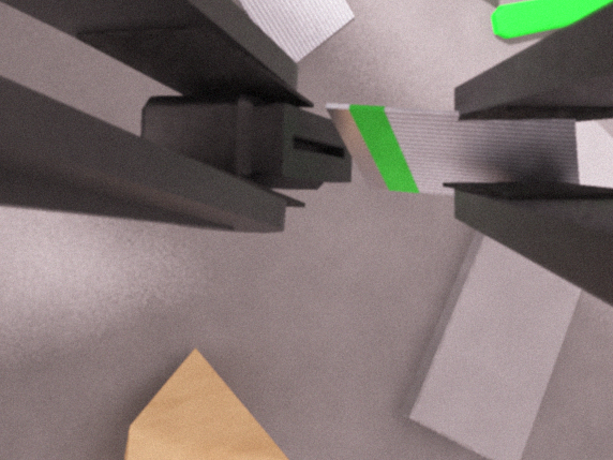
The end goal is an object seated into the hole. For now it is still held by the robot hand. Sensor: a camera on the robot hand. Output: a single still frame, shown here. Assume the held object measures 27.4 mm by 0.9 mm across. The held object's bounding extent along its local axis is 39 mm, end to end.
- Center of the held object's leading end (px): (349, 149)
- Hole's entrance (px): (322, 148)
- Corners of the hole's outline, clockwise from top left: (294, 135), (345, 148), (345, 158), (293, 147)
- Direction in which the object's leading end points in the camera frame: [-0.94, -0.07, 0.34]
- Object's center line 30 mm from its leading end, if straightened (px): (522, 149)
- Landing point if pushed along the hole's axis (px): (330, 149)
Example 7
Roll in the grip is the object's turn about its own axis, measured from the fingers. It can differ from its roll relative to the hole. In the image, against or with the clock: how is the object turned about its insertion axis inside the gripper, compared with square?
with the clock
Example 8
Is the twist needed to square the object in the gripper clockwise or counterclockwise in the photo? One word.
counterclockwise
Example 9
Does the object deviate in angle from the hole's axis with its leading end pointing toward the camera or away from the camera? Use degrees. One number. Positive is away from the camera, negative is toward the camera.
5
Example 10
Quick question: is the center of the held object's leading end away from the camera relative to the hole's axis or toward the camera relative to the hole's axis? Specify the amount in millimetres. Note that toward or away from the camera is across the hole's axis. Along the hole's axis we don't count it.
Away, 4.4 mm
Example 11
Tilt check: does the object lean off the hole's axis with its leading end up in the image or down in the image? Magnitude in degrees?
Up, 4°
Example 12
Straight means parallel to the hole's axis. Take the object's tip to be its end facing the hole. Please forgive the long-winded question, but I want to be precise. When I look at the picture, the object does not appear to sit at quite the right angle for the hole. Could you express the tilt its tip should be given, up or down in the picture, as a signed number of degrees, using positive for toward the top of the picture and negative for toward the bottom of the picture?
-4°
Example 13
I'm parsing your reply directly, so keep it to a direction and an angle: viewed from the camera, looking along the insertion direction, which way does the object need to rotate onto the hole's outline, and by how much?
counterclockwise 27°
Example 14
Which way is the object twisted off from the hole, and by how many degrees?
Clockwise, 27°
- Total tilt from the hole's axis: 6°
